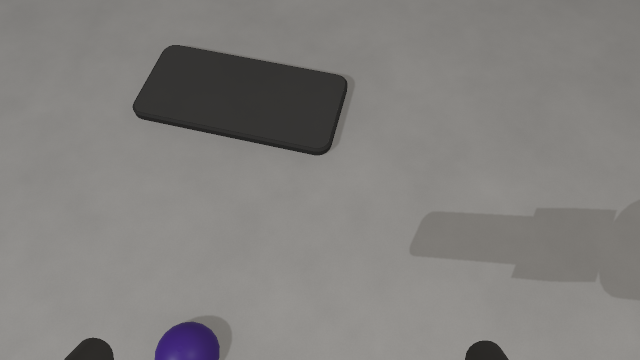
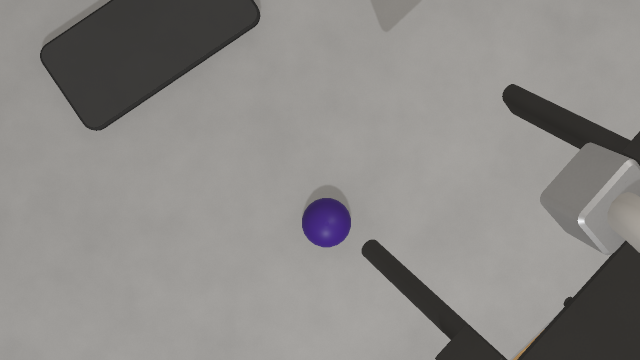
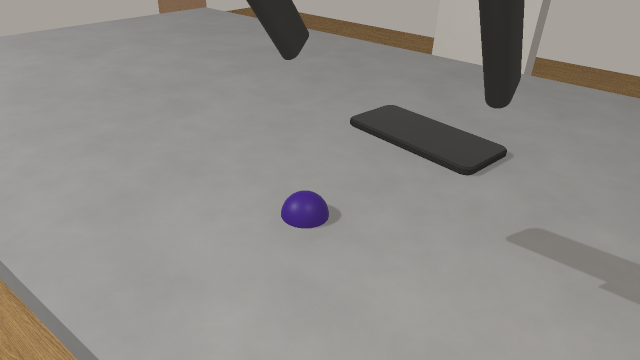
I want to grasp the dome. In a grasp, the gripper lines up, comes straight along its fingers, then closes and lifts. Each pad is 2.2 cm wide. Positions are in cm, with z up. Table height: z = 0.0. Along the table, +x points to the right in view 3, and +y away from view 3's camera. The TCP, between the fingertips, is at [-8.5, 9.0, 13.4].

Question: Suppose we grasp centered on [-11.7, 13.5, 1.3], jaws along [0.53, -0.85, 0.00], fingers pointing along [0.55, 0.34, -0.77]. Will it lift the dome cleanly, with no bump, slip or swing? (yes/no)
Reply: no
